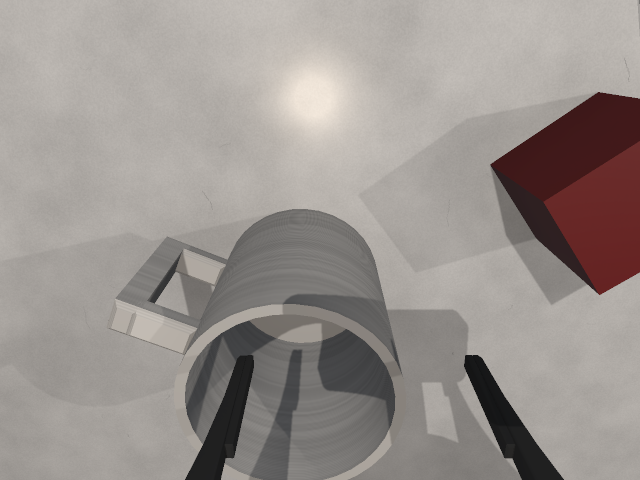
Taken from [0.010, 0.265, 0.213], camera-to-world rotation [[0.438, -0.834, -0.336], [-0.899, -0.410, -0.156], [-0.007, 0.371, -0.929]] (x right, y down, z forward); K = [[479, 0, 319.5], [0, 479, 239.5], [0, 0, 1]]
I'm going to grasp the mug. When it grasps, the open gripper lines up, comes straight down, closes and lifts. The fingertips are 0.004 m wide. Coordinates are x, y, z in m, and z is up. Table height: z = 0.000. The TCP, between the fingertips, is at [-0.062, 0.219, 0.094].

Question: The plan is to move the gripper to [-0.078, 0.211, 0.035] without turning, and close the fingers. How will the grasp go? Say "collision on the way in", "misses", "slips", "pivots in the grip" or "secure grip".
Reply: secure grip
